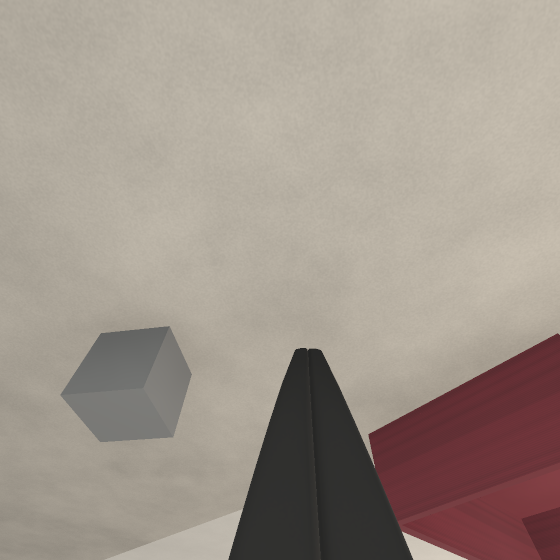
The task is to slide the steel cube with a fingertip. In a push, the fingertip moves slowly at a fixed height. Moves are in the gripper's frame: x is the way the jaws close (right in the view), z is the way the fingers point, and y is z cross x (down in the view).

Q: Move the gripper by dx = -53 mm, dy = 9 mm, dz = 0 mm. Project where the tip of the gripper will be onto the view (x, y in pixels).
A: [164, 368]

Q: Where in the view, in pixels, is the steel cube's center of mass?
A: [135, 383]

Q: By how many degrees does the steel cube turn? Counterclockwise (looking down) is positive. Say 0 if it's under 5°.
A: 0

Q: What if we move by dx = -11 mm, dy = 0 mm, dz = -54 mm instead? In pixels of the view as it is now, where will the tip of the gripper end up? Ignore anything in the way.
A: [268, 538]
